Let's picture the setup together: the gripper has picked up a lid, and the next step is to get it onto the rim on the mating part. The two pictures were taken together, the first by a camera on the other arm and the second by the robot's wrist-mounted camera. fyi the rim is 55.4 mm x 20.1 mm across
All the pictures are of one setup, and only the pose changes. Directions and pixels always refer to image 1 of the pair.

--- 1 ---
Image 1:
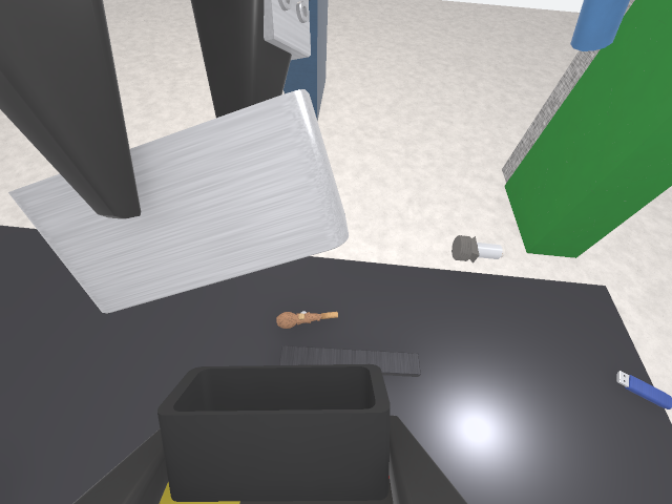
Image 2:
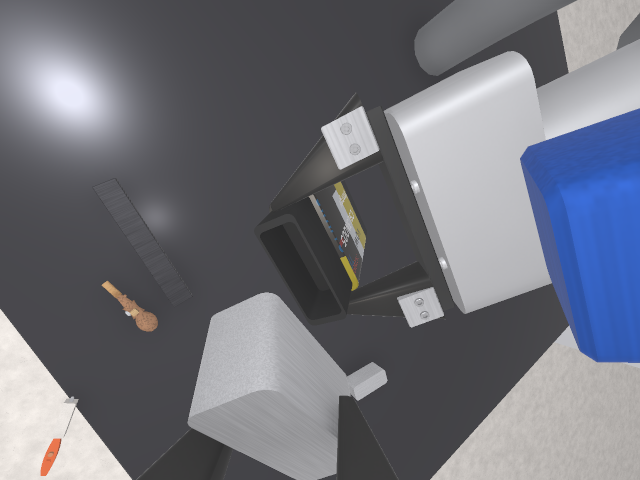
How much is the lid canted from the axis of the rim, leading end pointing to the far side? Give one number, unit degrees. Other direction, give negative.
+9

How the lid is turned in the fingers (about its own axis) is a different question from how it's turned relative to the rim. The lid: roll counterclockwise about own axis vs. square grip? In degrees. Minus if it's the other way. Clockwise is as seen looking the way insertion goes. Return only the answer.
+23

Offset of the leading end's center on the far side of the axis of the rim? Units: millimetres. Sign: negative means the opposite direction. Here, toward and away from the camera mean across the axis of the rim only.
+3.2

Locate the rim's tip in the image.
(279, 386)

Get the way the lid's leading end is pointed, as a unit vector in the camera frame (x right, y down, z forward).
[0.29, 0.86, 0.42]

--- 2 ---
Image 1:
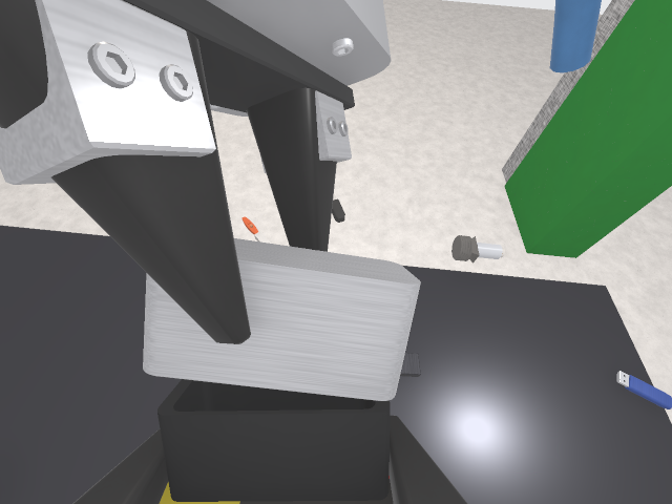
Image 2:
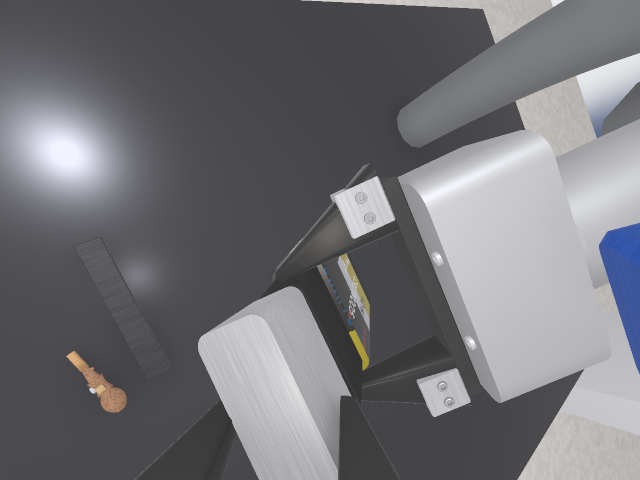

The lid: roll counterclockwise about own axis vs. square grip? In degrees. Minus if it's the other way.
+27

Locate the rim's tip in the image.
(279, 386)

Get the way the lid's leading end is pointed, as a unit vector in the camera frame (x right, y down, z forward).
[-0.16, 0.97, 0.19]

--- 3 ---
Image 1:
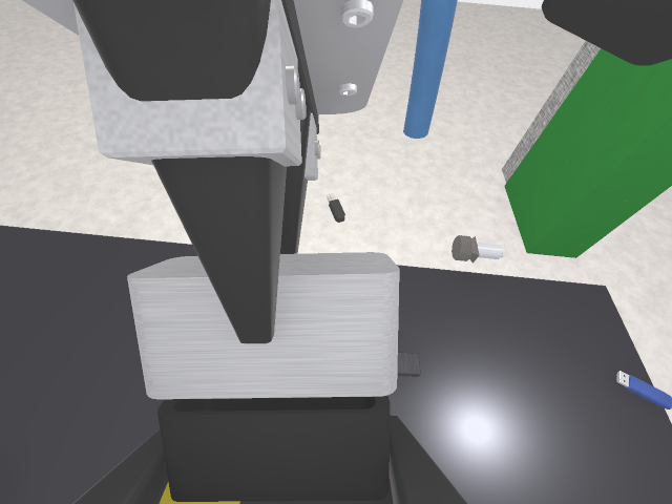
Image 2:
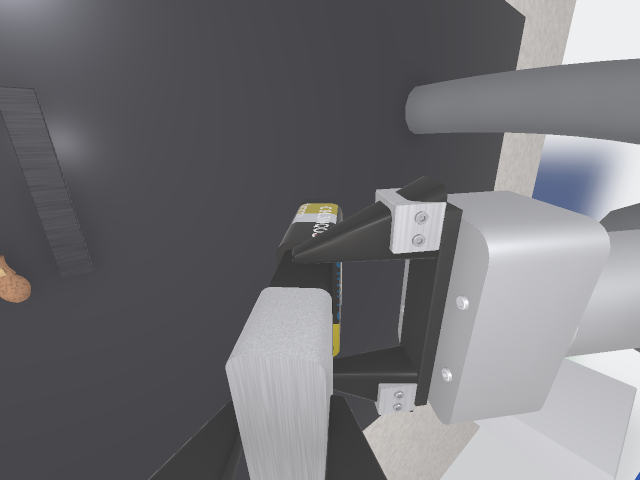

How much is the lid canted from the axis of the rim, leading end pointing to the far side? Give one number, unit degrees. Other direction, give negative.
0

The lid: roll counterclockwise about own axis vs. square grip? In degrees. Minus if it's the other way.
0

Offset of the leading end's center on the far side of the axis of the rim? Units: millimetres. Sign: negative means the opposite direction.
0.0

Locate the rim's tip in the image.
(279, 386)

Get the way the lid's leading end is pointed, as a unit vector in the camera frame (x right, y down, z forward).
[0.02, 0.98, 0.20]
